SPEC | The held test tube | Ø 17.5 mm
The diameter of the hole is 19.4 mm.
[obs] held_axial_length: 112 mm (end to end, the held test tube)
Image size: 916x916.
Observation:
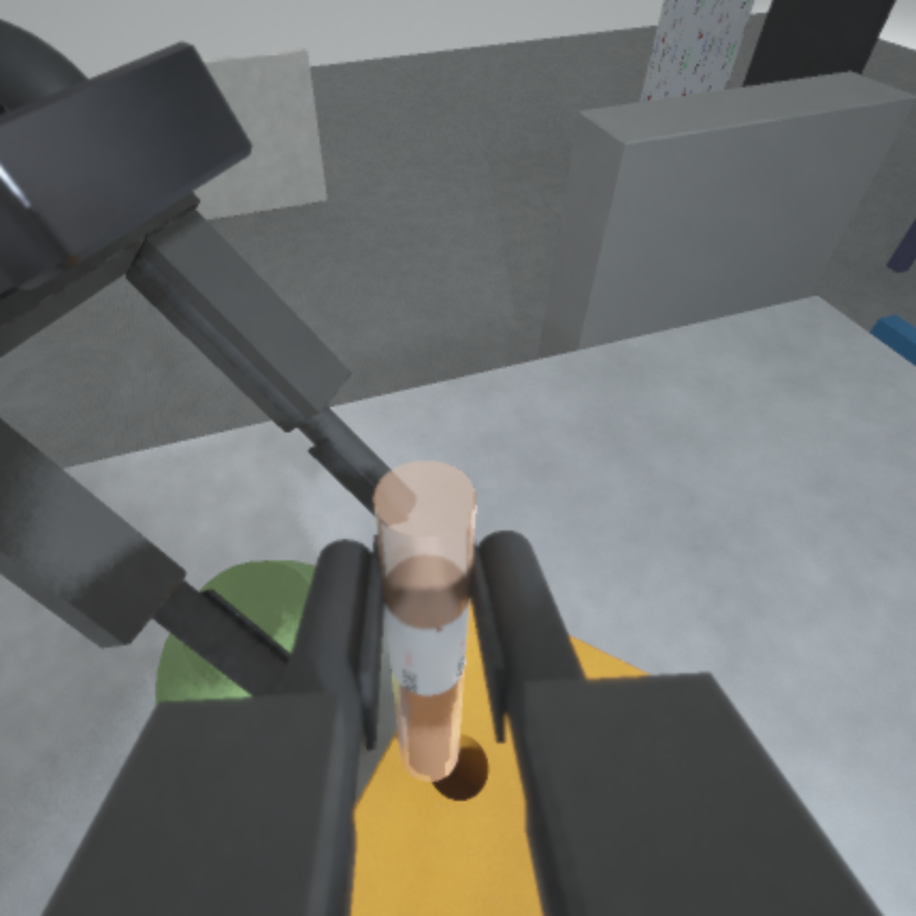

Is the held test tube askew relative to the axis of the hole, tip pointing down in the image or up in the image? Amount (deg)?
down, 5 degrees
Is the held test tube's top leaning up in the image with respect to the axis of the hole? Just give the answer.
yes
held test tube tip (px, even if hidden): (429, 750)
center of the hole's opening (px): (458, 766)
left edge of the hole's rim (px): (428, 766)
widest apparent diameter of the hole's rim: 68 px
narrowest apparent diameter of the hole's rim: 60 px
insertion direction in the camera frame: [0.02, 0.68, 0.73]
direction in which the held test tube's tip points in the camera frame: [0.03, 0.74, 0.67]
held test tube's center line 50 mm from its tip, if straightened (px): (428, 688)
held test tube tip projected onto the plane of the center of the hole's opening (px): (429, 766)
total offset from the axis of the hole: 9.3 mm
